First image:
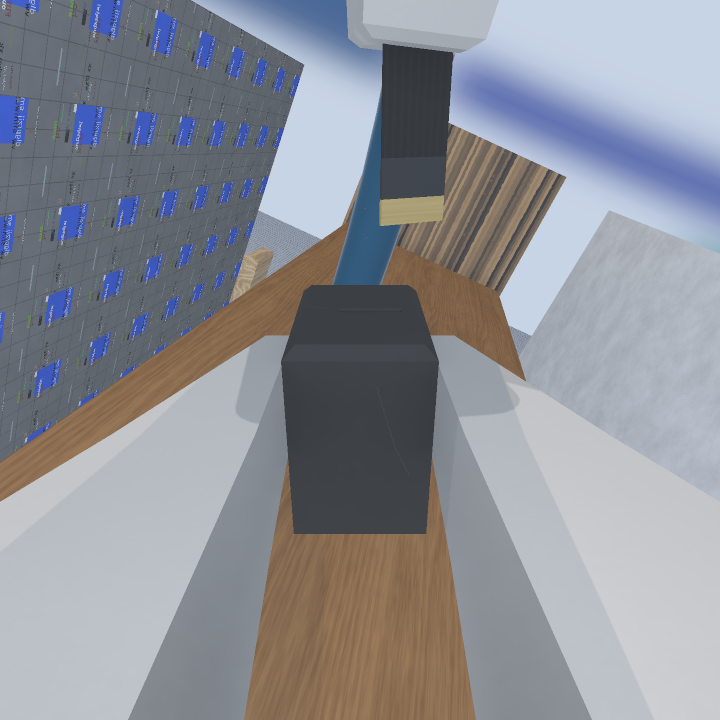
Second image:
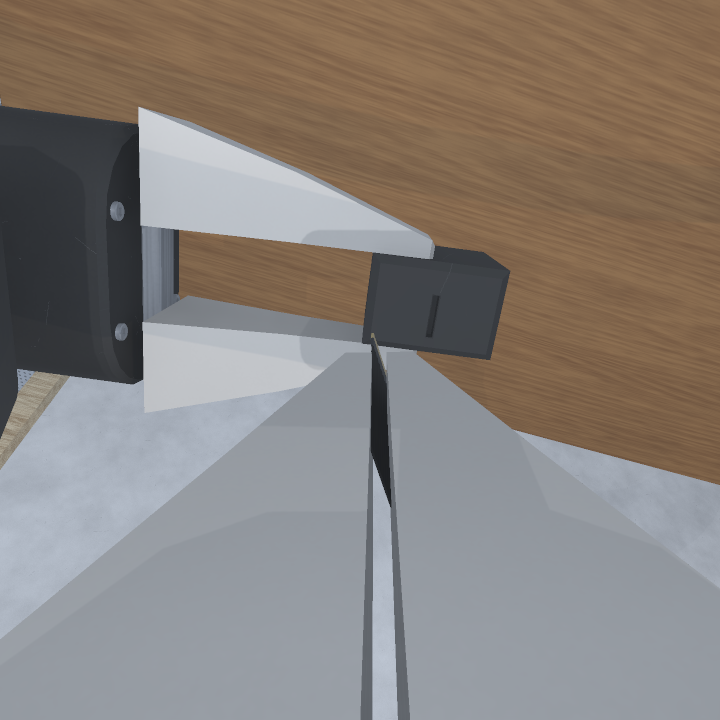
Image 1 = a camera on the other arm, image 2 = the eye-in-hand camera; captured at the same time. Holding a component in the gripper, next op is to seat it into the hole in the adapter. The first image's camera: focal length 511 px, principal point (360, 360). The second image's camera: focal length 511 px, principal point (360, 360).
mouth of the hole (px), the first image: (370, 310)
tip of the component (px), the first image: (411, 222)
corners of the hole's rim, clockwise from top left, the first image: (339, 308), (400, 308), (401, 311), (339, 311)
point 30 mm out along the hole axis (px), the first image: (371, 155)
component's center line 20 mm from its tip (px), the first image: (417, 84)
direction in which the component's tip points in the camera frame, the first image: [0.00, 0.90, 0.43]
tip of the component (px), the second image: (379, 353)
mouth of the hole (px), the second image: (432, 317)
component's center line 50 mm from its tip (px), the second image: (380, 449)
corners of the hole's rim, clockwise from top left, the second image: (433, 295), (439, 296), (432, 338), (426, 337)
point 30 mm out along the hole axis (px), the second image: (445, 349)
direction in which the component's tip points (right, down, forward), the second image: [0.03, -0.34, 0.94]
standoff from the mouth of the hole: 21 mm
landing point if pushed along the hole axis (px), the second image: (378, 330)
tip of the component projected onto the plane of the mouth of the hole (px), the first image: (406, 339)
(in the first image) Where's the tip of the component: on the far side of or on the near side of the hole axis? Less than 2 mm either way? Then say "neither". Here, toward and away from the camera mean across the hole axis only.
near side
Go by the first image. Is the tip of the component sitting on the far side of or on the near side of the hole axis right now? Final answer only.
near side
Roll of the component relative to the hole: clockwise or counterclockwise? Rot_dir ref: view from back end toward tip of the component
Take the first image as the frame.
counterclockwise
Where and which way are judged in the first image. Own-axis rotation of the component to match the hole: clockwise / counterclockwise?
clockwise
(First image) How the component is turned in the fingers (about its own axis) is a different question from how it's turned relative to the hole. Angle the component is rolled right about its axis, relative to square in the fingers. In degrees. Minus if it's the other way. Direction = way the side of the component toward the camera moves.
+16
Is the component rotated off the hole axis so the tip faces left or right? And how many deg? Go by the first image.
0°
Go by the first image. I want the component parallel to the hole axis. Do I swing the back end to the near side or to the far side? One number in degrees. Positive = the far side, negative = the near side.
0
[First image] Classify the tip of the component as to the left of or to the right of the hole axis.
right
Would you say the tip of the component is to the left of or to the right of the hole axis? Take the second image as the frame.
left
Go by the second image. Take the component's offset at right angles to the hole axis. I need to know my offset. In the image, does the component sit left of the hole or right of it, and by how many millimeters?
Left of it, 16 mm
